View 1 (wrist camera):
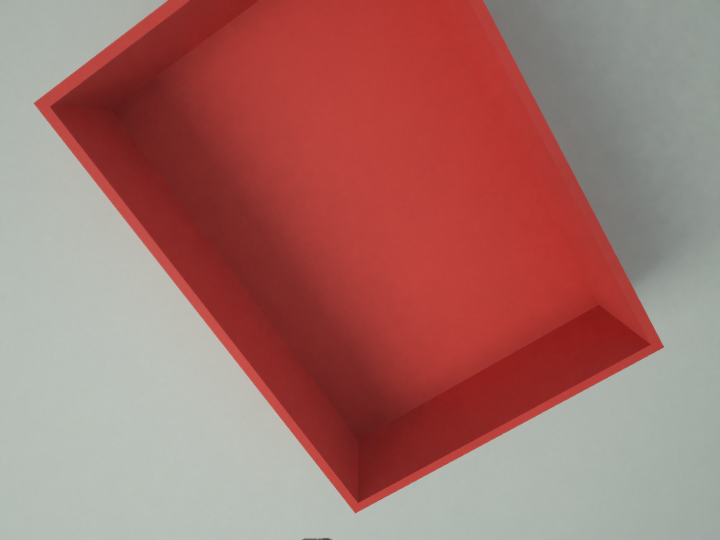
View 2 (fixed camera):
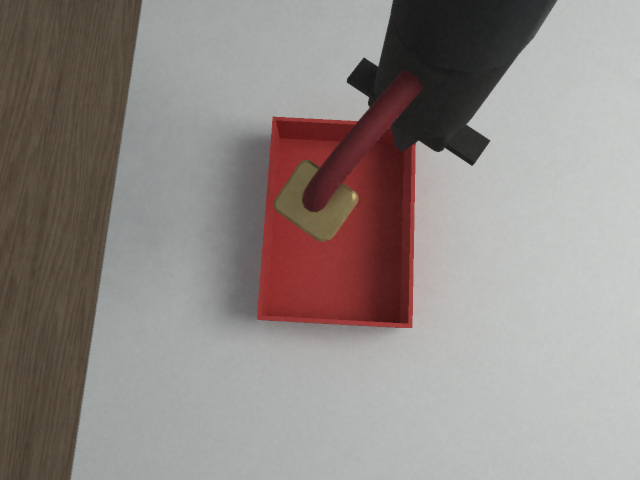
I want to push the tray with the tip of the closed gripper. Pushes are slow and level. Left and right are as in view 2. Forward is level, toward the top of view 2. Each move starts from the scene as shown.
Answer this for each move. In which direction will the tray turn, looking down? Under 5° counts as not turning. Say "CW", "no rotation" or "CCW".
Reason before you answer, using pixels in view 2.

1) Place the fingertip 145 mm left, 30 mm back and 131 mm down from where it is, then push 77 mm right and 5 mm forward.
Center of mass: (338, 225)
Path: (246, 219) to (316, 215)
Looking along the push, its line passes 15 mm left of the center of mass.
Pushing on the left turns it clockwise.
Answer: CW

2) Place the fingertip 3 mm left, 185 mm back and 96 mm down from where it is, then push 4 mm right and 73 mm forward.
Center of mass: (338, 225)
Path: (385, 369) to (387, 291)
Looking along the push, its line passes 51 mm right of the center of mass.
Pushing on the right turns it counterclockwise.
Answer: CCW

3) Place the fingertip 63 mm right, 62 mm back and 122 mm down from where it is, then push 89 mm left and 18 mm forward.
Center of mass: (338, 225)
Path: (441, 247) to (357, 230)
Looking along the push, its line passes 1 mm left of the center of mass.
That leaves almost no lever to turn it.
Answer: no rotation

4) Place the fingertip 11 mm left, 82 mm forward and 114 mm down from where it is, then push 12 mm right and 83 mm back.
Center of mass: (338, 225)
Path: (369, 115) to (383, 189)
Looking along the push, its line passes 53 mm left of the center of mass.
Pushing on the left turns it clockwise.
Answer: CW

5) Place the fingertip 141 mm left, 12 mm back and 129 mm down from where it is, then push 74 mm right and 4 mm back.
Center of mass: (338, 225)
Path: (250, 202) to (319, 206)
Looking along the push, its line passes 21 mm left of the center of mass.
Pushing on the left turns it clockwise.
Answer: CW

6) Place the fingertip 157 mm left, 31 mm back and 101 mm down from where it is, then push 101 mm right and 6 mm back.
Center of mass: (338, 225)
Path: (230, 213) to (329, 219)
Looking along the push, its line passes 1 mm left of the center of mass.
That leaves almost no lever to turn it.
Answer: no rotation

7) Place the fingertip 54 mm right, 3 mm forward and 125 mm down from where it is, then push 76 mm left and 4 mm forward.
Center of mass: (338, 225)
Path: (429, 188) to (359, 184)
Looking along the push, its line passes 47 mm right of the center of mass.
Pushing on the right turns it counterclockwise.
Answer: CCW

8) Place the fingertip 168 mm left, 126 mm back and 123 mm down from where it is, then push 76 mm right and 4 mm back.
Center of mass: (338, 225)
Path: (220, 308) to (293, 312)
Looking along the push, its line passes 94 mm right of the center of mass.
Pushing on the right turns it counterclockwise.
Answer: CCW
